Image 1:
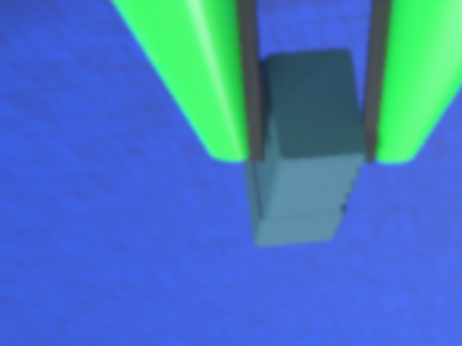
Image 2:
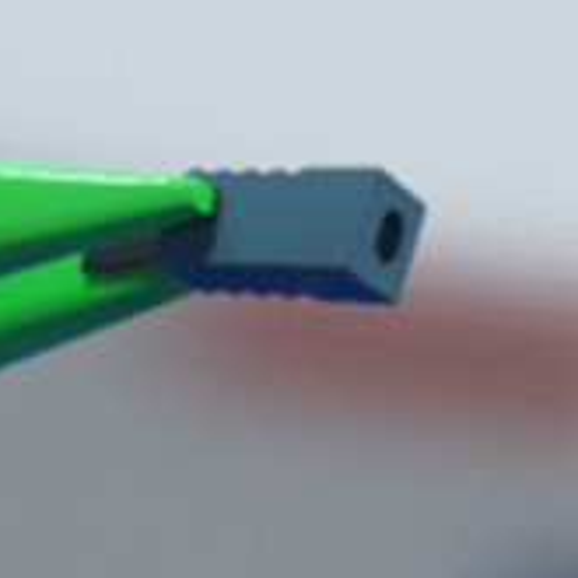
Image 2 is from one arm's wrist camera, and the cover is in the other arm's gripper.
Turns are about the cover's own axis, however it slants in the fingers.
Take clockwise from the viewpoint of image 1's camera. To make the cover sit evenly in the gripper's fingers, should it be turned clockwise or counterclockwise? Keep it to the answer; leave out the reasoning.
clockwise
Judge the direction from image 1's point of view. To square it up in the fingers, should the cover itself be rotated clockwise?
yes
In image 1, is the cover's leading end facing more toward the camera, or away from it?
away
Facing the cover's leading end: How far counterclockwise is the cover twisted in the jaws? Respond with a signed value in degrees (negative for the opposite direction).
-8
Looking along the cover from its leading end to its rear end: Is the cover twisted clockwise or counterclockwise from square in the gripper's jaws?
clockwise
